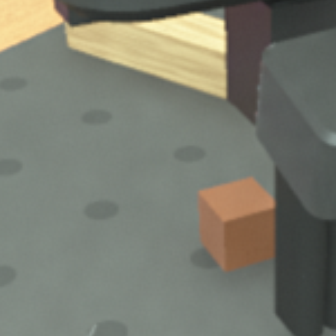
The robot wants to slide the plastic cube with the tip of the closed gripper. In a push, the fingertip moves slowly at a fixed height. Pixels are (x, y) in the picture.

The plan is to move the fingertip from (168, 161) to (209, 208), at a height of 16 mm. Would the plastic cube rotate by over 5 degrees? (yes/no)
yes
